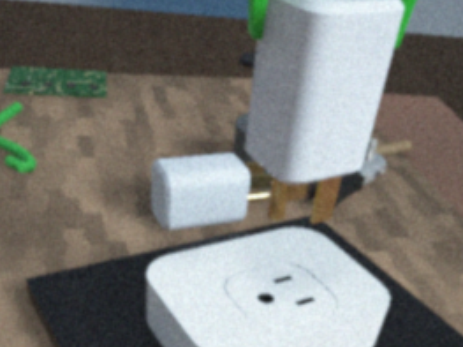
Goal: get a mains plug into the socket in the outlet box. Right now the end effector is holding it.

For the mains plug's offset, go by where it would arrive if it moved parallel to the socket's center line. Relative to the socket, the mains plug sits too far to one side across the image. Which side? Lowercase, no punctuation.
left
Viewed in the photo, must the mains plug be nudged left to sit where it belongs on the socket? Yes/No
No
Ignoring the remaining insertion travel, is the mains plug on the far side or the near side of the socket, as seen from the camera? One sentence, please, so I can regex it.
It is on the near side.
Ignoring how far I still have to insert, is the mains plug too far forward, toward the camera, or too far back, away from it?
It's too far forward.
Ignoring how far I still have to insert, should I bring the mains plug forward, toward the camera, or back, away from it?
I should bring it back.
